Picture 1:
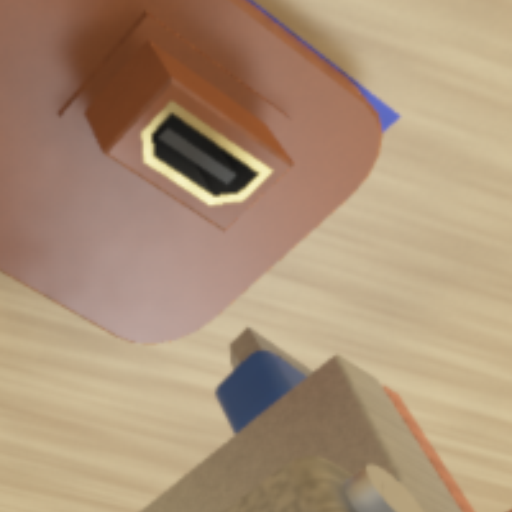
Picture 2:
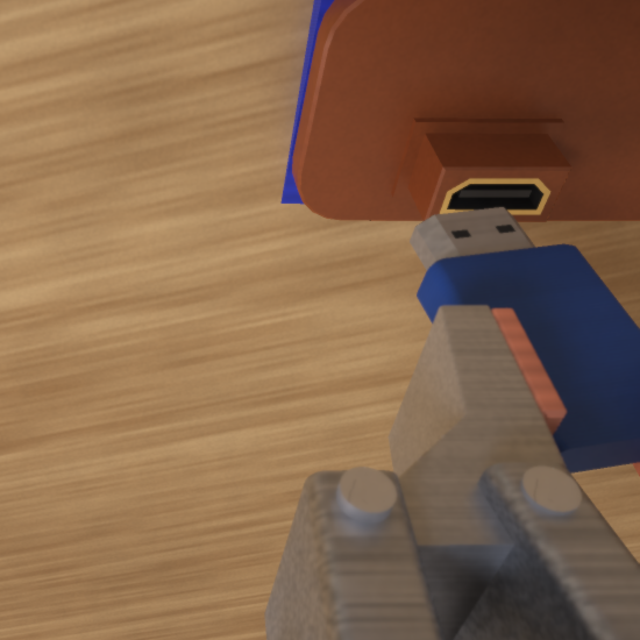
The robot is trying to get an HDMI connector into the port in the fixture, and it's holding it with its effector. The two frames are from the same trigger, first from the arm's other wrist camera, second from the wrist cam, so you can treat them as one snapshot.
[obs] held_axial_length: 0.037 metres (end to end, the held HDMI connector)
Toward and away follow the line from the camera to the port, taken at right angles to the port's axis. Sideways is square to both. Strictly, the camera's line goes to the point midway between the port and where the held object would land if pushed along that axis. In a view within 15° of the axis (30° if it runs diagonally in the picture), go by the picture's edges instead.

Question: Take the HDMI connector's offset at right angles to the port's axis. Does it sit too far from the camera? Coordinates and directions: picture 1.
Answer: Yes.

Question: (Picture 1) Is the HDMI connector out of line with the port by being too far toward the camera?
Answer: No

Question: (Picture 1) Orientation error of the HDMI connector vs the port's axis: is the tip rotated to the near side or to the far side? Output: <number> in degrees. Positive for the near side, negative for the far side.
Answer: -11

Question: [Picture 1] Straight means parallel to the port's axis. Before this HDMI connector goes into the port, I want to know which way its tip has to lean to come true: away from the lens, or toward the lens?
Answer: Toward the lens

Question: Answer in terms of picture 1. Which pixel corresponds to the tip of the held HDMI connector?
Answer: (278, 371)

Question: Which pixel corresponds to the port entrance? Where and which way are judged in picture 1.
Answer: (200, 160)

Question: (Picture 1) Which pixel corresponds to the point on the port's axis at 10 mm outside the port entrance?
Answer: (227, 207)

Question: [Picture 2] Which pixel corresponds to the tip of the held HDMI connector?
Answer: (462, 222)

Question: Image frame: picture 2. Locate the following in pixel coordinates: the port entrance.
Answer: (496, 196)

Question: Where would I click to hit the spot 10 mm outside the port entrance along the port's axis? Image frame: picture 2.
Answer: (520, 236)

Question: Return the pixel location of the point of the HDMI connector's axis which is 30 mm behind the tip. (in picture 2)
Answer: (583, 402)

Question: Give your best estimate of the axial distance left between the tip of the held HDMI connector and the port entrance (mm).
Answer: 19.0 mm

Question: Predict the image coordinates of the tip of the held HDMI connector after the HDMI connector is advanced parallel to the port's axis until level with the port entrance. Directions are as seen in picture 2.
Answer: (422, 145)

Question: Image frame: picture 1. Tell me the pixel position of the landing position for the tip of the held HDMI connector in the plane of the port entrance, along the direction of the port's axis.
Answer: (224, 273)
